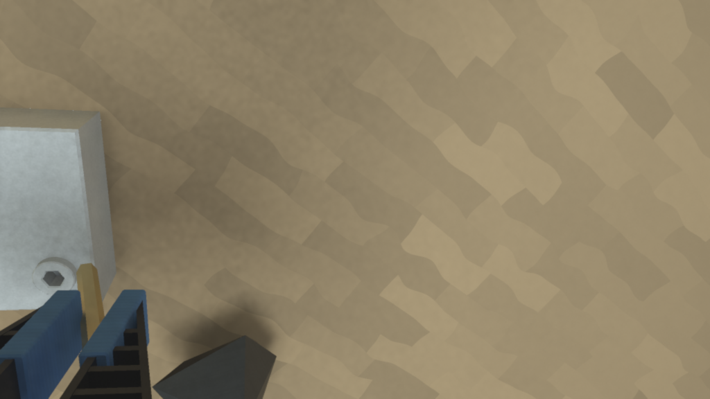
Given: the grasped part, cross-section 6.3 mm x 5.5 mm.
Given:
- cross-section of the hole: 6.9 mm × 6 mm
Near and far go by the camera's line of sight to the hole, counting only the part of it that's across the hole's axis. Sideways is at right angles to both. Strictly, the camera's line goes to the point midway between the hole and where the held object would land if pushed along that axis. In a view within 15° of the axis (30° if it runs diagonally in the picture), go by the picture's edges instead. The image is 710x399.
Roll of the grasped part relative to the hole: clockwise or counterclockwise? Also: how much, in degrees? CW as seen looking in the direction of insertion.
0 deg
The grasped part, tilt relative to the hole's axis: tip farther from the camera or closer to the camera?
Farther
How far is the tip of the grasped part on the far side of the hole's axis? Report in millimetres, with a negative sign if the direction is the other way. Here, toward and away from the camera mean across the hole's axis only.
-11.4
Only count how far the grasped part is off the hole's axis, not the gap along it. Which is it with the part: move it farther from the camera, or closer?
Move it farther from the camera, 11.4 mm.
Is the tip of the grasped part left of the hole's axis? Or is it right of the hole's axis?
Right
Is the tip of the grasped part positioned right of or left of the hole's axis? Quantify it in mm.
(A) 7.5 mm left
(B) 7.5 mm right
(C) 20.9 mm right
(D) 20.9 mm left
B
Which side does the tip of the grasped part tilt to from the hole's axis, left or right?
Left
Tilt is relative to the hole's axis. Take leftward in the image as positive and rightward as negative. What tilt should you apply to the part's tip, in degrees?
-14°
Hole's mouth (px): (53, 279)
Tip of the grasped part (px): (86, 270)
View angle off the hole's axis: 36 deg
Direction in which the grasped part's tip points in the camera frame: [-0.48, -0.31, 0.82]
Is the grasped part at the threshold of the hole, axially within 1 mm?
No
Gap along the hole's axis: 4.1 mm
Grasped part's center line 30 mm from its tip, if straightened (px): (55, 323)
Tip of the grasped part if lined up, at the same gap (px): (48, 285)
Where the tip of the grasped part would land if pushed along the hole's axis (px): (90, 264)
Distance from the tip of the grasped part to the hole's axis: 13.6 mm
